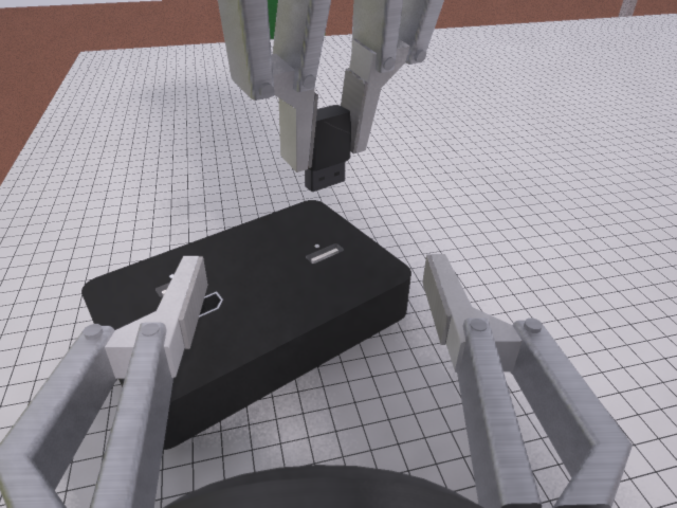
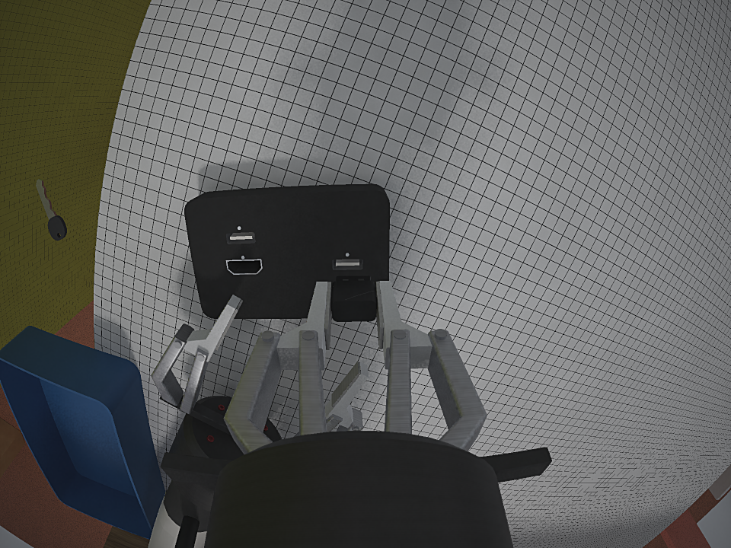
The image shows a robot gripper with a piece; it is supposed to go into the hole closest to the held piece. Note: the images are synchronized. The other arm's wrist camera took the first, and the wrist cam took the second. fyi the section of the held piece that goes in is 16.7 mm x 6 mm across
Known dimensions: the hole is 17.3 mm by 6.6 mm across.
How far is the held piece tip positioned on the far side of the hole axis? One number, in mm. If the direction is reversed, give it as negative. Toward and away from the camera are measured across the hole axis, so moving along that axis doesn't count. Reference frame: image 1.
+5.0
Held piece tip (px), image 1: [325, 183]
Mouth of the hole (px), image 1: [324, 253]
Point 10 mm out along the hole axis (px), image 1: [324, 234]
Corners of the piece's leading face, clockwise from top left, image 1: [304, 186], [337, 175], [346, 181], [312, 192]
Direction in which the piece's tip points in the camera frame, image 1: [0.00, 0.81, 0.59]
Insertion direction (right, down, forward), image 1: [0.00, 0.80, 0.60]
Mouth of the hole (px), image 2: [347, 264]
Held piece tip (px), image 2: [353, 281]
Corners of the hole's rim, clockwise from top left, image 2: [332, 259], [362, 258], [362, 269], [332, 270]
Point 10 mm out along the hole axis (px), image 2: [347, 271]
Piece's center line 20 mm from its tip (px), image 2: [353, 300]
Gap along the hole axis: 31.9 mm
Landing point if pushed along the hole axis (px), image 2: [353, 258]
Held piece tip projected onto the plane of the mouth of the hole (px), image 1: [325, 246]
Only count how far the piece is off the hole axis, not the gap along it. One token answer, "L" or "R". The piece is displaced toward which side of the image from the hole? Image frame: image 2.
R
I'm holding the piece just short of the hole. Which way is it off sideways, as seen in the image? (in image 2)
Right.
